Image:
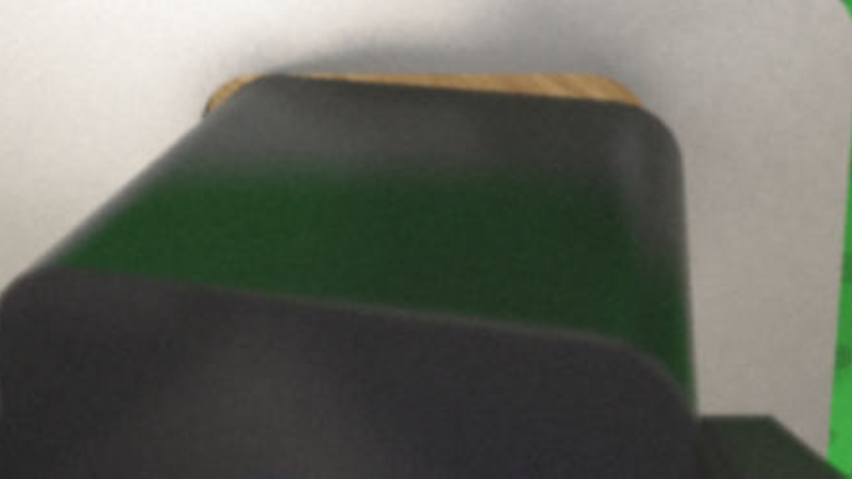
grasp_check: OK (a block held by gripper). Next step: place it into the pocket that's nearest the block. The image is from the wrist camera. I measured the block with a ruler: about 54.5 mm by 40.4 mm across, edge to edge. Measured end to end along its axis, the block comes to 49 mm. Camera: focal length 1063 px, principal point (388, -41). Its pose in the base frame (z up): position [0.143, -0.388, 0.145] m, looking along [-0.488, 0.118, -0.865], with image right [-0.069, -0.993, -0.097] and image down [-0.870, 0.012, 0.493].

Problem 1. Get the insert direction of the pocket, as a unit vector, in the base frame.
[-0.25, 0.00, -0.97]

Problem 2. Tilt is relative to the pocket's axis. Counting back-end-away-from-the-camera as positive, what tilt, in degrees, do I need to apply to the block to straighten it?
2.3 degrees

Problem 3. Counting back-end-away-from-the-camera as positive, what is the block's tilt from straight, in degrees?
-2.3 degrees

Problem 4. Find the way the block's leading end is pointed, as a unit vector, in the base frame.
[-0.30, -0.13, -0.94]

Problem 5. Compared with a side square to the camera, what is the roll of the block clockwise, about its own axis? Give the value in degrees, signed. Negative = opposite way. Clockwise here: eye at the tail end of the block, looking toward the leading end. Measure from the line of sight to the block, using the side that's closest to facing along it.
-20.2

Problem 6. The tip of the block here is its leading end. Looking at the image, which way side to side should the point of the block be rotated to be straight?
Left

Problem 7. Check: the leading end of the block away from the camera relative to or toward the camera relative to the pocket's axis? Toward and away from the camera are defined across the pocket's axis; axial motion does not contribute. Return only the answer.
toward

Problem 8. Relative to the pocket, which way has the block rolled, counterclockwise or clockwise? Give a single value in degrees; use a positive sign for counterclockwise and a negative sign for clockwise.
-1.8

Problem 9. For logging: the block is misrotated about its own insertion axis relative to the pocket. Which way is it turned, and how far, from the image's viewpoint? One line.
clockwise 1.8 degrees

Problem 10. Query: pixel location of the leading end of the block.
(440, 247)

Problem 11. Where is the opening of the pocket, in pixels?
(424, 228)

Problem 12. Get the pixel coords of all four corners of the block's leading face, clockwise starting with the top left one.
(221, 68), (687, 104), (667, 432), (232, 367)

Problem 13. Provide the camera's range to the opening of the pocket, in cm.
13.7 cm

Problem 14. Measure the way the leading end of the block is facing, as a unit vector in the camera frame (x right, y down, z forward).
[0.24, -0.20, 0.95]

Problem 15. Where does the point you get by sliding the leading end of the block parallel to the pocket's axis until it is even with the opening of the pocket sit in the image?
(443, 222)
